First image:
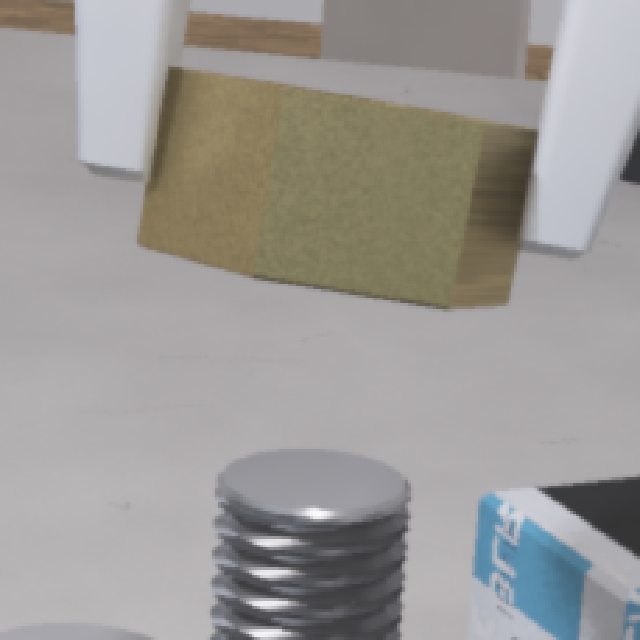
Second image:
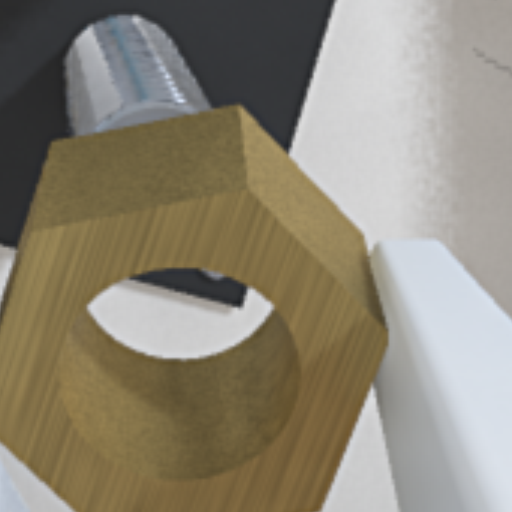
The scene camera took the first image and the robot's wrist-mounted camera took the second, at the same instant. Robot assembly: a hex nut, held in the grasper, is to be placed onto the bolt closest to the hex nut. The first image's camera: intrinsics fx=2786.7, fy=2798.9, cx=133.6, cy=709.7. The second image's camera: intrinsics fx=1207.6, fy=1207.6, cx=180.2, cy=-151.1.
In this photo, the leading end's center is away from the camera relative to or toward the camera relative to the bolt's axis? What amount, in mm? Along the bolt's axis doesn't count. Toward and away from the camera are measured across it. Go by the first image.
Away, 1.9 mm
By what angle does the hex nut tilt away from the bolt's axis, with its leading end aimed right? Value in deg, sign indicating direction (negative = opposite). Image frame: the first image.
-7
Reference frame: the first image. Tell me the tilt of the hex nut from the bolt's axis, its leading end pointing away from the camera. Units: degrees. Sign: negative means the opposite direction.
-11
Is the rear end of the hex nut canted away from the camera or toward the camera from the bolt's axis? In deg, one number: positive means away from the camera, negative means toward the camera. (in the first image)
11
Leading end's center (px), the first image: (323, 276)
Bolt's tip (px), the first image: (314, 478)
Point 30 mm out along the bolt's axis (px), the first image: (335, 96)
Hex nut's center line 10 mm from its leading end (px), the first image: (347, 146)
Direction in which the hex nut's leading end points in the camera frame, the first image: [-0.17, 0.96, 0.23]
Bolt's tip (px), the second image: (157, 185)
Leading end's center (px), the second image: (180, 266)
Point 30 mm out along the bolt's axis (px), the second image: (199, 315)
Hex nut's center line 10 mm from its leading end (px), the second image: (180, 344)
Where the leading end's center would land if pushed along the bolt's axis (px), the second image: (161, 205)
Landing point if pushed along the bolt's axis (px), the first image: (312, 470)
